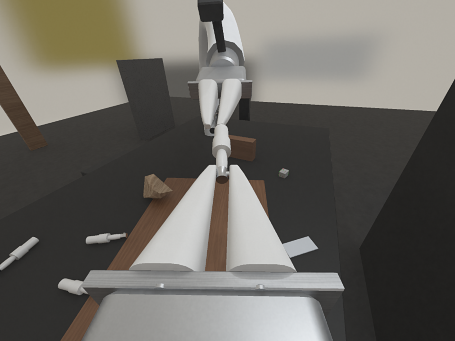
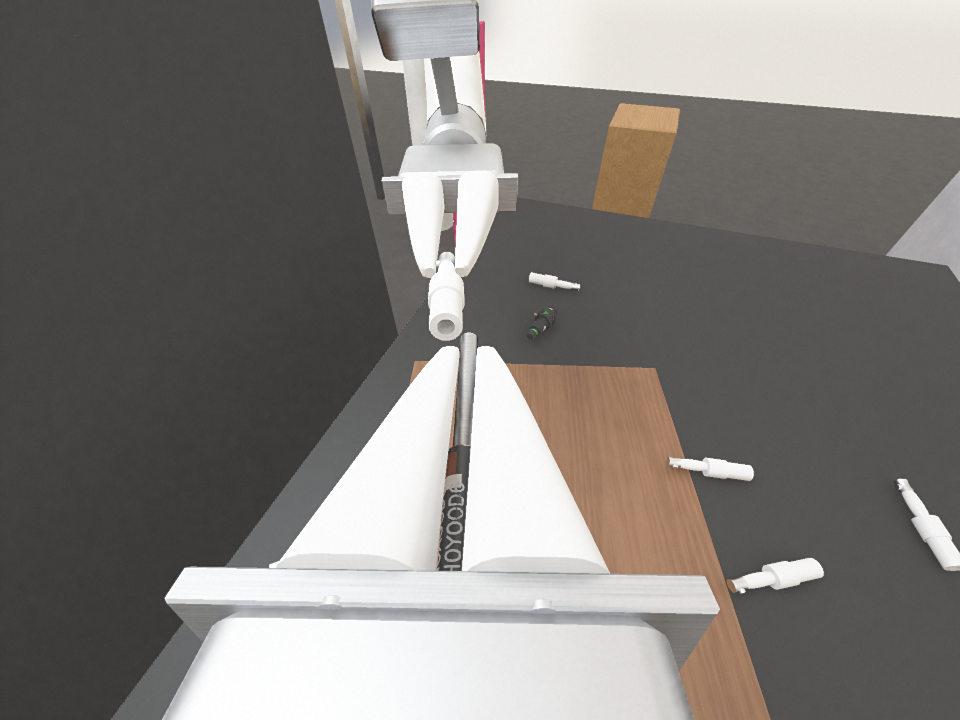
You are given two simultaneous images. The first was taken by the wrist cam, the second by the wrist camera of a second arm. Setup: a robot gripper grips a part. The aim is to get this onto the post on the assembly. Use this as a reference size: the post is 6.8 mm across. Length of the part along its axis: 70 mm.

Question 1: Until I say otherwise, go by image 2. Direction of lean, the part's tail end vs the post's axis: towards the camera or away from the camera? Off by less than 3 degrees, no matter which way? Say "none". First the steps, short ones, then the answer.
Leading end at (445, 327)
50 mm back along its center line: (446, 274)
If it were straight, that would be at (454, 257)
The difference has a component of 17.0 px away from the camera
At about 1.72 px/mm, that's 17.0 / 1.72 = 9.9 mm
Its tail end leans asin(9.9 / 50) = 11° that way, so its leading end points towards the camera
=> Away

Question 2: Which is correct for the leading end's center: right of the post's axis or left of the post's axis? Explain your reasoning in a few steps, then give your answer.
Leading end at (445, 327), post at (469, 338)
Gap along the axis ≈ 4.3 mm
Pushed straight on, it lands at (445, 334)
Its miss has a component of 24.5 px left
Scale that way ≈ 2.54 px/mm
Offset = 24.5 / 2.54 = 9.6 mm
=> Left

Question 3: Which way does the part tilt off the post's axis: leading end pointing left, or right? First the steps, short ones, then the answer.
Leading end at (445, 327)
50 mm back along its center line: (446, 274)
If it were straight, that would be at (454, 257)
The difference has a component of 6.2 px left
At about 2.03 px/mm, that's 6.2 / 2.03 = 3.1 mm
Its tail end leans asin(3.1 / 50) = 4° that way, so its leading end points right
=> Right
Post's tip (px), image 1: (212, 130)
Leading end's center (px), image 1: (221, 130)
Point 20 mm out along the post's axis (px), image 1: (210, 138)
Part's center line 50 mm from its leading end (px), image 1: (221, 162)
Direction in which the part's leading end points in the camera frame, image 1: [-0.03, -0.69, 0.73]
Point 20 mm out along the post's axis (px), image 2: (471, 306)
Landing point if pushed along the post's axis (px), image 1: (221, 128)

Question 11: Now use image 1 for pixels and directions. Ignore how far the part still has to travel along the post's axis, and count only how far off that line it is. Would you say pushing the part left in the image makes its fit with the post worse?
No

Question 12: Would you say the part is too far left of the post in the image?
No
